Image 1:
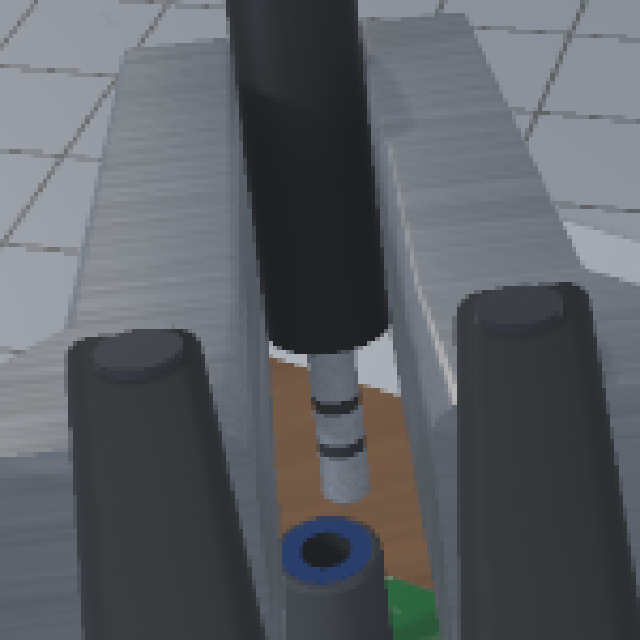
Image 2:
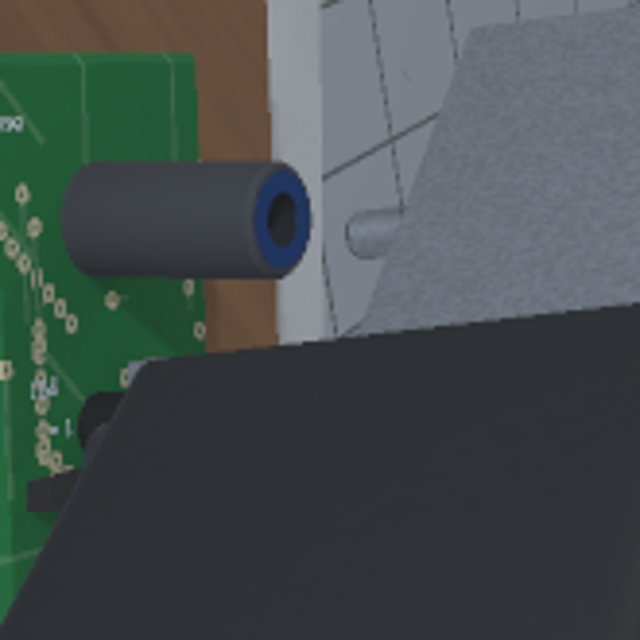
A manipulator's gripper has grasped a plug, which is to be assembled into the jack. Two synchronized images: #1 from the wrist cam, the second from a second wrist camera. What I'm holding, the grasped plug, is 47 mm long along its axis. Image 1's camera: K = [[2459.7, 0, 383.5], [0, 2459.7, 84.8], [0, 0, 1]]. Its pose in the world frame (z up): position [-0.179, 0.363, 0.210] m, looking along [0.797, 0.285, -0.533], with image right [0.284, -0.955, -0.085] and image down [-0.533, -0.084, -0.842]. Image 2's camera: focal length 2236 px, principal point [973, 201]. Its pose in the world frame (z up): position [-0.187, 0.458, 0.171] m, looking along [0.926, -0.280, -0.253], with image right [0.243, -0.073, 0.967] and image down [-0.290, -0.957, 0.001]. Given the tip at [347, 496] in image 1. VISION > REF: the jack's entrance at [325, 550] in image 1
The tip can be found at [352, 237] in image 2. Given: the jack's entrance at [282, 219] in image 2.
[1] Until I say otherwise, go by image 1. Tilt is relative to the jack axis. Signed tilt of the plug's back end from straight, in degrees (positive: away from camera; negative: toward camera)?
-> +11.6°

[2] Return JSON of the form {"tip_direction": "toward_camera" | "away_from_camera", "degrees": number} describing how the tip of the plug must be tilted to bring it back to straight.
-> {"tip_direction": "away_from_camera", "degrees": 11.6}

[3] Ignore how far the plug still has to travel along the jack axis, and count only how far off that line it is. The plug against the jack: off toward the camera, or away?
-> away

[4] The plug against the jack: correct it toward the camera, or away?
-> toward the camera
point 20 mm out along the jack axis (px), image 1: [298, 339]
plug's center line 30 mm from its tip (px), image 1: [304, 119]
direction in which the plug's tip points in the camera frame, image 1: [0.09, 0.93, 0.35]
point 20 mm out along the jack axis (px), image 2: [542, 220]
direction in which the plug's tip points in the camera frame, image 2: [-0.99, 0.12, 0.09]
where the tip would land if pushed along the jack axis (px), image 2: [296, 236]
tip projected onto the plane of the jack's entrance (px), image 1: [353, 541]

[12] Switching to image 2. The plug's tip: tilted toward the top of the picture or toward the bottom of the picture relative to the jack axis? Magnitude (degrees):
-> down, 7.0 degrees

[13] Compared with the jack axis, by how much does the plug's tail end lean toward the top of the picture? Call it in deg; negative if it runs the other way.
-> +7.0
